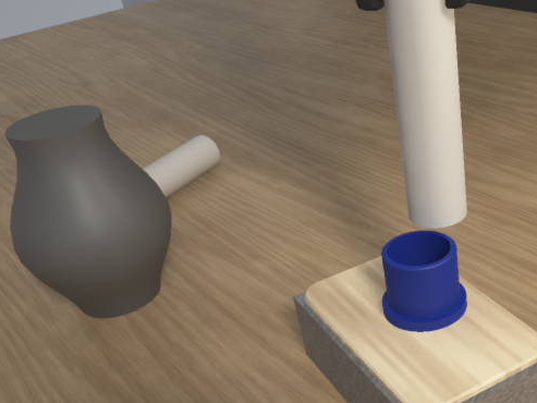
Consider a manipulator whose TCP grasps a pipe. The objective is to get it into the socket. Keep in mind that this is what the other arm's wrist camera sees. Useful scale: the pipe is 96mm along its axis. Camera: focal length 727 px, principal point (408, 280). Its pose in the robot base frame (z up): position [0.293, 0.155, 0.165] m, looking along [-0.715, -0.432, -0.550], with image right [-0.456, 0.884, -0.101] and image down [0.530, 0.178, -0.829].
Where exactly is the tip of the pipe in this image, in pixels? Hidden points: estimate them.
(437, 213)
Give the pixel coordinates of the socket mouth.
(418, 248)
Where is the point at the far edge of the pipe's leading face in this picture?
(436, 200)
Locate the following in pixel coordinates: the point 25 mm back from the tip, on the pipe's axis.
(431, 141)
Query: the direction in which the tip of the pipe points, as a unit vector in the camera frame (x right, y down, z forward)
[0.10, 0.83, 0.55]
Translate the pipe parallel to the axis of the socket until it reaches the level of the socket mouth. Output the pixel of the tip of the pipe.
(438, 217)
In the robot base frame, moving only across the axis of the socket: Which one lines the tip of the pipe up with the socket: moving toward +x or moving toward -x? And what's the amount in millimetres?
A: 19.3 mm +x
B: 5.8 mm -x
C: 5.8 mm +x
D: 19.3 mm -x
A
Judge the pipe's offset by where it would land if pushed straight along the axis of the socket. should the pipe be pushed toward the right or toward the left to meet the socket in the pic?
toward the left
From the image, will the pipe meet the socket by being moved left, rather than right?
Yes
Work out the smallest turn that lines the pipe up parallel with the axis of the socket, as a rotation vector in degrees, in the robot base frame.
[0, 0, 0]
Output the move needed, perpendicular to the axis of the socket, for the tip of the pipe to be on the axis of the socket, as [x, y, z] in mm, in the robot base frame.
[19.3, 2.6, 0.0]
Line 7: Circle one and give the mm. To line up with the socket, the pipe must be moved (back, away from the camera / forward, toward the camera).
Forward, toward the camera, 18.2 mm
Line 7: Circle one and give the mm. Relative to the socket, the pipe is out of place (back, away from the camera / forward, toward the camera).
Back, away from the camera, 18.2 mm
